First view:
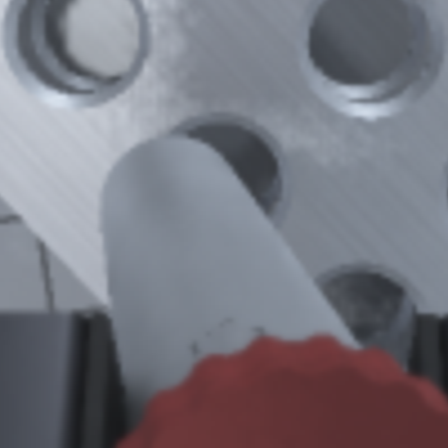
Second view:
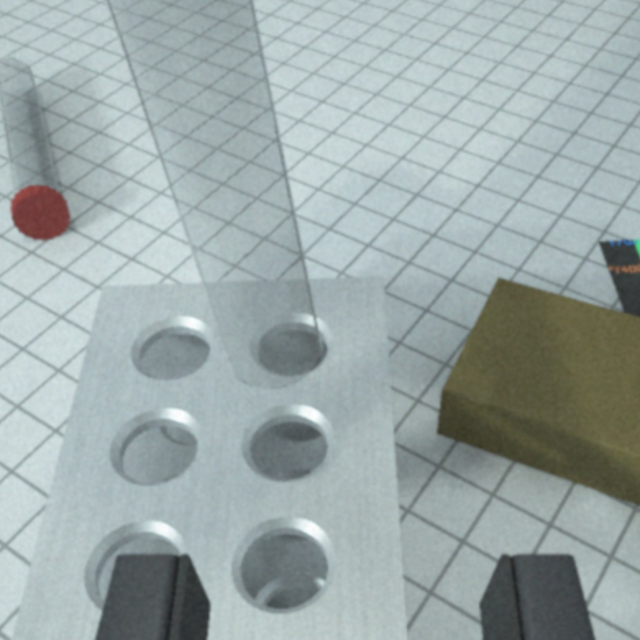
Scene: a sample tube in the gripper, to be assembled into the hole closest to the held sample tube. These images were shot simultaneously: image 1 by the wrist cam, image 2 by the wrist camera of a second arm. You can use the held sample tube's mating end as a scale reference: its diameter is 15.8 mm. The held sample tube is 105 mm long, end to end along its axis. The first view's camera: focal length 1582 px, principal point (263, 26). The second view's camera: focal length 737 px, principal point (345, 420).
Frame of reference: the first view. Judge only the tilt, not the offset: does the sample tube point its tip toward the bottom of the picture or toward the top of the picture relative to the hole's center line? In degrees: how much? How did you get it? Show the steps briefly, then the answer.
Tip at (170, 204)
50 mm back along its center line: (209, 305)
If it were straight, that would be at (133, 307)
The difference has a component of 0.8 px toward the top of the picture
At about 12.38 px/mm, that's 0.8 / 12.38 = 0.1 mm
Its tail end leans asin(0.1 / 50) = 0° that way
=> 0°

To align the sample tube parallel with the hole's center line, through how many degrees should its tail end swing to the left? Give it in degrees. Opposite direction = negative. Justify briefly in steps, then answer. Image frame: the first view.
Tip at (170, 204)
50 mm back along its center line: (209, 305)
If it were straight, that would be at (133, 307)
The difference has a component of 75.5 px to the right
At about 12.51 px/mm, that's 75.5 / 12.51 = 6.0 mm
Its tail end leans asin(6.0 / 50) = 7° that way, so its tip points to the left
=> +7

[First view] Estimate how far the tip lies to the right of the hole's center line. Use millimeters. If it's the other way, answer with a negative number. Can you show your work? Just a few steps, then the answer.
Tip at (170, 204), hole at (219, 185)
Gap along the axis ≈ 32.3 mm
Pushed straight in, it lands at (184, 164)
Its miss has a component of 34.3 px to the left
Scale that way ≈ 7.59 px/mm
Offset = 34.3 / 7.59 = 4.5 mm
=> -4.5

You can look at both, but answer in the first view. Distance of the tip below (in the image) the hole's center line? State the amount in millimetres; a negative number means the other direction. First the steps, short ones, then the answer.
Tip at (170, 204), hole at (219, 185)
Gap along the axis ≈ 32.3 mm
Pushed straight in, it lands at (184, 164)
Its miss has a component of 21.3 px toward the top of the picture
Scale that way ≈ 7.54 px/mm
Offset = 21.3 / 7.54 = 2.8 mm
=> -2.8
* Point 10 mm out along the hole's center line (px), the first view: (216, 197)
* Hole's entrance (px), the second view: (288, 441)
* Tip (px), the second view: (277, 358)
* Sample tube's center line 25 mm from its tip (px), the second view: (243, 233)
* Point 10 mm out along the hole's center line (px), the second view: (283, 413)
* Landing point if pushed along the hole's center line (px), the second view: (294, 462)
